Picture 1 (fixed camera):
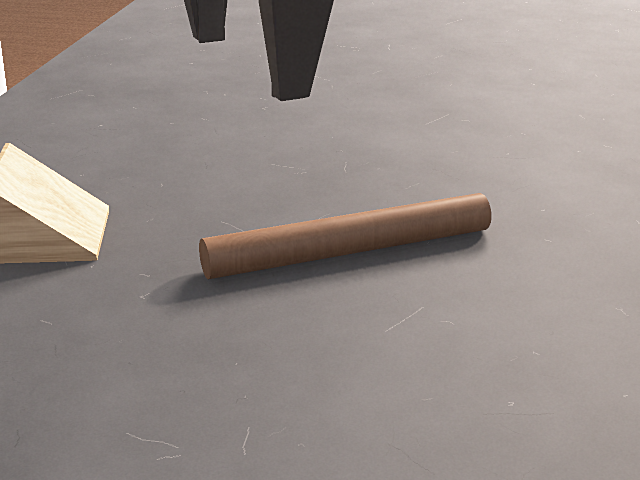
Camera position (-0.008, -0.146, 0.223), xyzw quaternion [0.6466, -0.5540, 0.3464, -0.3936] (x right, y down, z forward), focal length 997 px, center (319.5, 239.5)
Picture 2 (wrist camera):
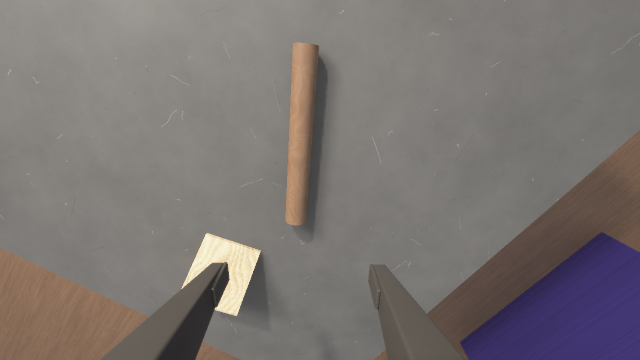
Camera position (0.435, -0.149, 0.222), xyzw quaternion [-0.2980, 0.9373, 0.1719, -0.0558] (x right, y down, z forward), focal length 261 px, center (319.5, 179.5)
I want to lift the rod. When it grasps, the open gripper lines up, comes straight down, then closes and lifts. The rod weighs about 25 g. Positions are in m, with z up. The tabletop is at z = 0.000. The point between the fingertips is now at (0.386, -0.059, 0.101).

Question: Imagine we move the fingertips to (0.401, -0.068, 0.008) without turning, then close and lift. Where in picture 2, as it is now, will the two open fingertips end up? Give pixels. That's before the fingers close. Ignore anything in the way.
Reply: (252, 184) and (343, 185)

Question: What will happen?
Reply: It's held firmly, and lifts cleanly.
